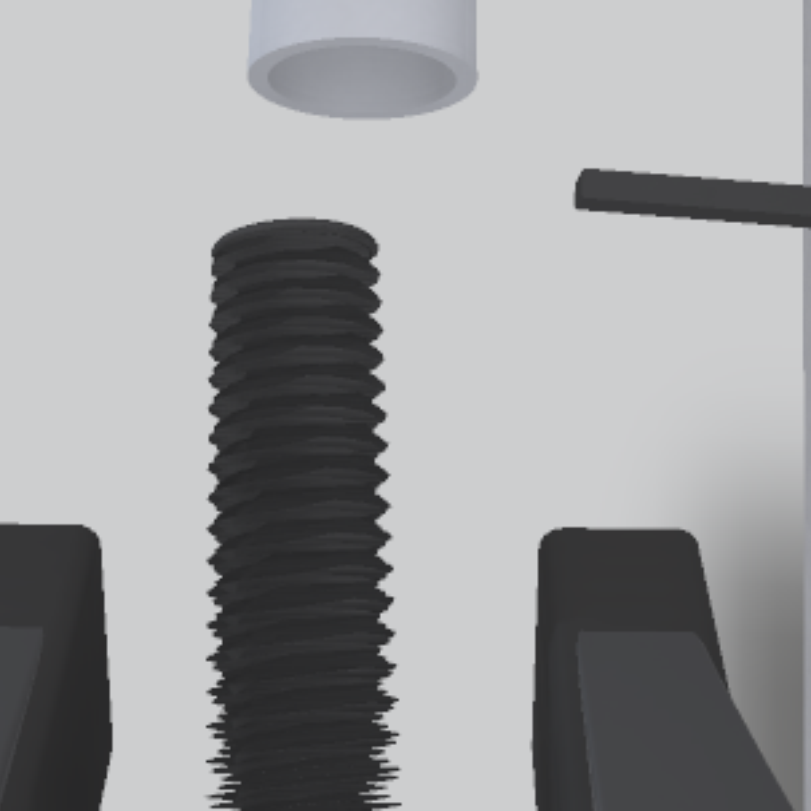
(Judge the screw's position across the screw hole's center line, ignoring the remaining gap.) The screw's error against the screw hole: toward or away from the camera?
Away

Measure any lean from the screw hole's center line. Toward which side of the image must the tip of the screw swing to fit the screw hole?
Right

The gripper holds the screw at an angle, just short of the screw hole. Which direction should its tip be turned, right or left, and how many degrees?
Right, 3 degrees

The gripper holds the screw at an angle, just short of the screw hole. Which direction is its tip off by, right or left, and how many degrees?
Left, 3 degrees

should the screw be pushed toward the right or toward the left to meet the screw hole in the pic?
toward the right

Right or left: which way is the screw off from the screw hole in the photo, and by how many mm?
Left, 4.4 mm

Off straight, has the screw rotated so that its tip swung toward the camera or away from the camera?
Away from the camera
